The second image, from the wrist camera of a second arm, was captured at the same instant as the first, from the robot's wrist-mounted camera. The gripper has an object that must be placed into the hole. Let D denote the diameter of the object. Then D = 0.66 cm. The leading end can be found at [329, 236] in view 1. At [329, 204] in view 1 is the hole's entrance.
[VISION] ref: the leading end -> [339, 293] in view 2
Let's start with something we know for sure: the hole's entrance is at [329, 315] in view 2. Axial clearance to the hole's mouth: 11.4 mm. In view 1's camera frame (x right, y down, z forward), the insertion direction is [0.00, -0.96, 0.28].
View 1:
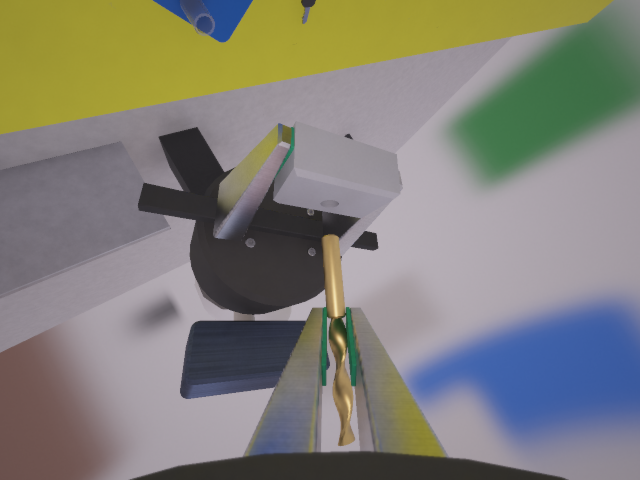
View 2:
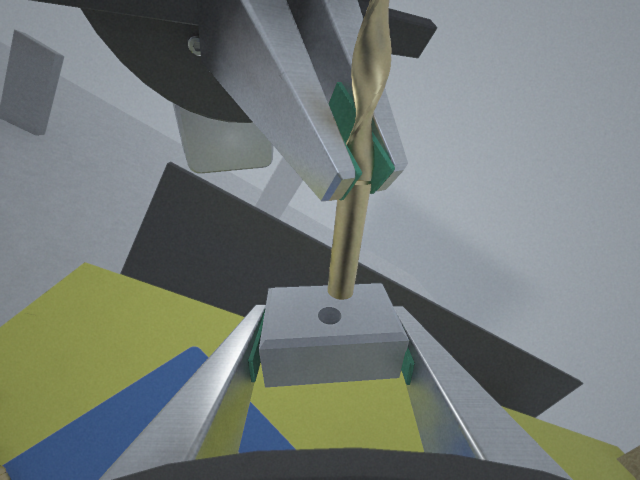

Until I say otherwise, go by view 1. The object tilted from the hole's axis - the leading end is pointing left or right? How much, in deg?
Left, 4.1 degrees
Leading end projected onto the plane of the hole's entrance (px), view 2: [337, 325]
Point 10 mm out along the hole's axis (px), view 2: [330, 288]
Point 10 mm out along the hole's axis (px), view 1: [329, 229]
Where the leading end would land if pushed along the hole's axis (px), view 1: [329, 208]
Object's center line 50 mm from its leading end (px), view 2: [372, 52]
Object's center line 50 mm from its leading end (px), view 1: [342, 385]
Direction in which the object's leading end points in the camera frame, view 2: [-0.07, 0.89, 0.44]
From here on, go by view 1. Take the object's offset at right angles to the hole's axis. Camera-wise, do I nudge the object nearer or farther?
nearer
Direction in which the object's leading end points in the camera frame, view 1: [-0.07, -0.96, 0.28]
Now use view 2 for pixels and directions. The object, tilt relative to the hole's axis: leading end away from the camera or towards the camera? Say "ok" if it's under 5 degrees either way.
ok
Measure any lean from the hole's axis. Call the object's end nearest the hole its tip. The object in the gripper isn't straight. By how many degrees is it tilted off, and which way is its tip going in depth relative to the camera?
2.3°, tip toward the camera
